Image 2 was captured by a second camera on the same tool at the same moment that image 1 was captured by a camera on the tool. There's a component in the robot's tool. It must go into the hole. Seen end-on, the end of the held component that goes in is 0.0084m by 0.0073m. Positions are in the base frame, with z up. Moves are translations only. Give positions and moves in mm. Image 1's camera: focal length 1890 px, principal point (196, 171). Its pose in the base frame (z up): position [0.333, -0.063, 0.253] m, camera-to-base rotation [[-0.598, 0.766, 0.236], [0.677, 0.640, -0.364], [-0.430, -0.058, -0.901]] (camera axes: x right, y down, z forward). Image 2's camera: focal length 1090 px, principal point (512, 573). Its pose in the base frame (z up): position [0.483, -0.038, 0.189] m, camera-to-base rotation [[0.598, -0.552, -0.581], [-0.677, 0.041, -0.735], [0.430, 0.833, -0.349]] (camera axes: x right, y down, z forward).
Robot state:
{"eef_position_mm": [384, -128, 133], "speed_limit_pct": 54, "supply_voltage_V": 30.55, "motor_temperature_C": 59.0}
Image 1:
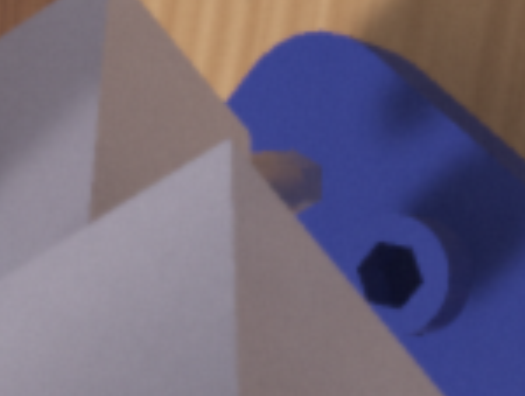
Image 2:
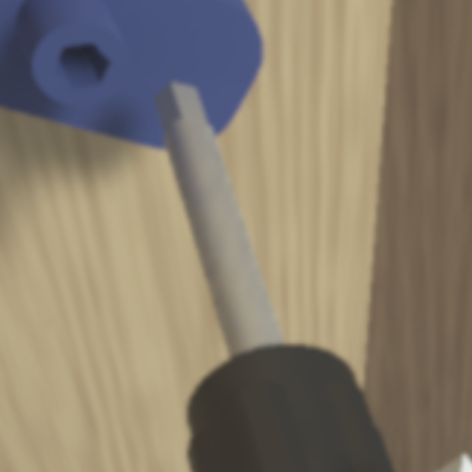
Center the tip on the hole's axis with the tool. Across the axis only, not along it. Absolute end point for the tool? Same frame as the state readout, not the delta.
[385, -111, 133]
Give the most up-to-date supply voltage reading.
30.55 V
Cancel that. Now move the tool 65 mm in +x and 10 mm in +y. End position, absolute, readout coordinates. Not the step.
[449, -118, 133]
